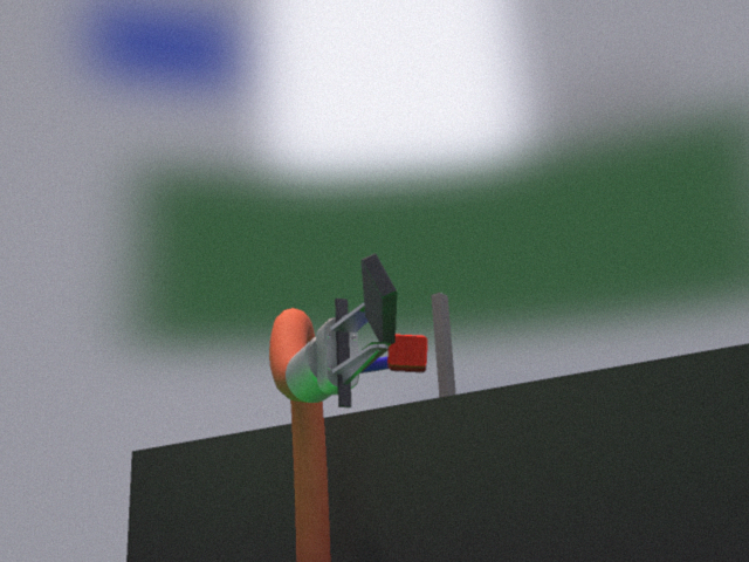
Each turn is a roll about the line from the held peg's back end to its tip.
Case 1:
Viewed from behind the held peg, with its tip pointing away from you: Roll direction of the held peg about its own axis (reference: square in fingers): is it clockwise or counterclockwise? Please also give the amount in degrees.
clockwise, 24°

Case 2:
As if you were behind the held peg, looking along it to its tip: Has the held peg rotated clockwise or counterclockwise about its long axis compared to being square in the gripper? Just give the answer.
clockwise

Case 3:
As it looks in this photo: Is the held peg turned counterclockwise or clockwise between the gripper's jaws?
counterclockwise

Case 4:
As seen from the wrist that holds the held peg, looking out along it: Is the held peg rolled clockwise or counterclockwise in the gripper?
clockwise
